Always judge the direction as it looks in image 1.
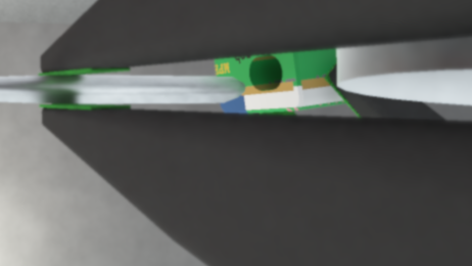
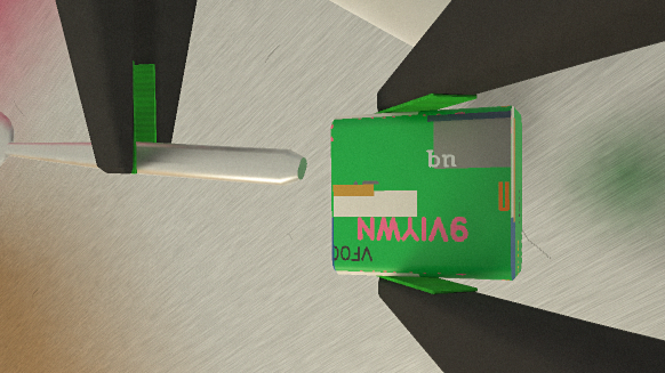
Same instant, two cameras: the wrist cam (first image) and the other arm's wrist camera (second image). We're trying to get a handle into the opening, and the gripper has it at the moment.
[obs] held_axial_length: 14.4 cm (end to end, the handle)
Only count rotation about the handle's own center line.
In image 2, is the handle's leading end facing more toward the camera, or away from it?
Toward
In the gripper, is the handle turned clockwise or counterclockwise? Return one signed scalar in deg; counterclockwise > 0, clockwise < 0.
28
